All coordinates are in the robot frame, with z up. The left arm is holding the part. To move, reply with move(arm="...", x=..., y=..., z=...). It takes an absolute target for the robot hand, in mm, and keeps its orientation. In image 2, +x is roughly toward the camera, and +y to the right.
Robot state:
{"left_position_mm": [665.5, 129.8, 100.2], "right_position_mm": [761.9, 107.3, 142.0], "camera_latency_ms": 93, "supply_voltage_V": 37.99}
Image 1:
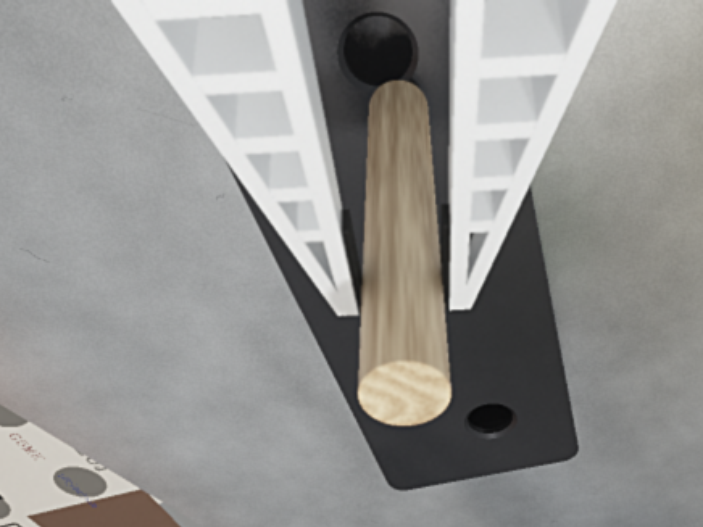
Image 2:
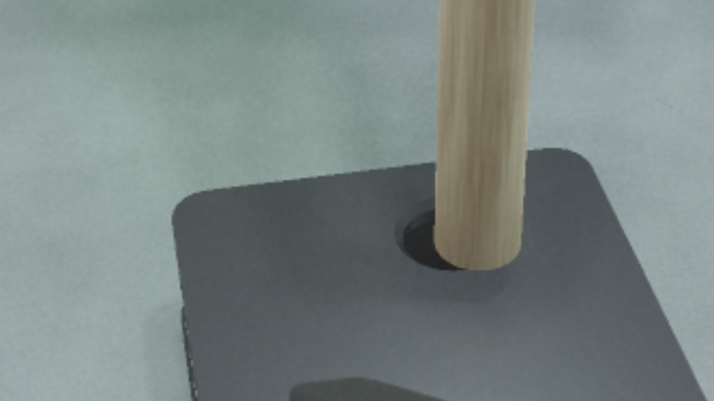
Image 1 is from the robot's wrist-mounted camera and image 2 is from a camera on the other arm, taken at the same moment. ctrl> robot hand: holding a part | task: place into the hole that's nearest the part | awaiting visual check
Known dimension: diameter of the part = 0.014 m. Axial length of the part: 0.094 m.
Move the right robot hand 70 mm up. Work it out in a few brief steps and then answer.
Now at [761.9, 107.3, 142.0]
Move by [0.0, 0.0, 70.0]
x: 761.9 + 0.0 = 761.9
y: 107.3 + 0.0 = 107.3
z: 142.0 + 70.0 = 212.0
Answer: move(arm="right", x=761.9, y=107.3, z=212.0)
